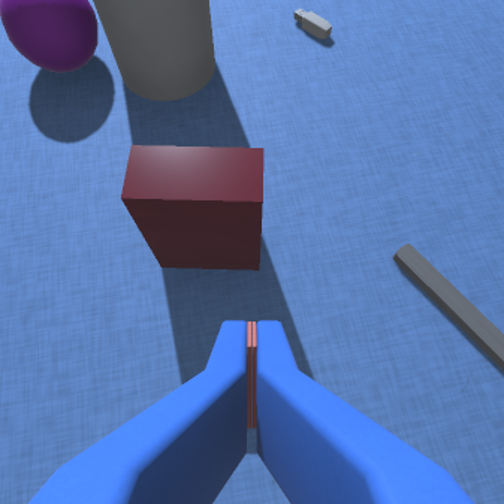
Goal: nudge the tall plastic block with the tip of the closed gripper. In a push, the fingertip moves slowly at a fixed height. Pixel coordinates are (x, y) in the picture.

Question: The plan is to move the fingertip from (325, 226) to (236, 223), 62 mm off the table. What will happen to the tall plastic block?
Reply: It slides, and turns clockwise by about 15° (seen from above).
